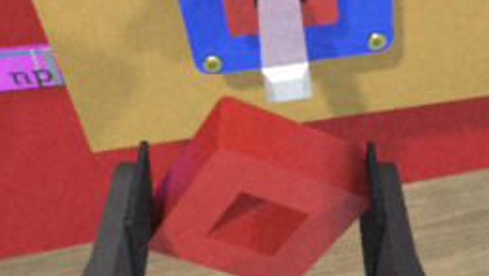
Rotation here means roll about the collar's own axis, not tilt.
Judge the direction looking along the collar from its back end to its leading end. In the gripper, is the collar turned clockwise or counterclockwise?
Clockwise

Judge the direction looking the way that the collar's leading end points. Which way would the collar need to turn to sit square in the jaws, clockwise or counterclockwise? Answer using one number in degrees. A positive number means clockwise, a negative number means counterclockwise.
-28

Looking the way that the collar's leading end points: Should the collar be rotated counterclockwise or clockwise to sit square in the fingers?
Counterclockwise

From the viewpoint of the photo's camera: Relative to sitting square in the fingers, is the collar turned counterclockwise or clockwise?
Clockwise
